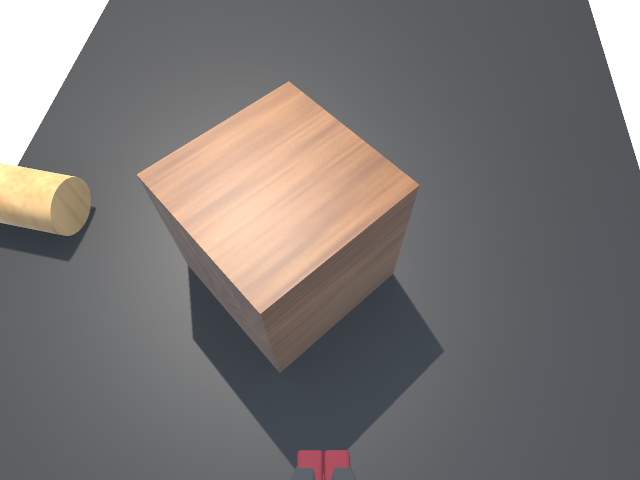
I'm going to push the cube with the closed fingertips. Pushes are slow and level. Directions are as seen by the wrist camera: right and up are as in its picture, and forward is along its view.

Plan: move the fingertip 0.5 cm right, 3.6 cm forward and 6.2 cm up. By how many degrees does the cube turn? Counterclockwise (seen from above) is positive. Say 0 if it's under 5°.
16
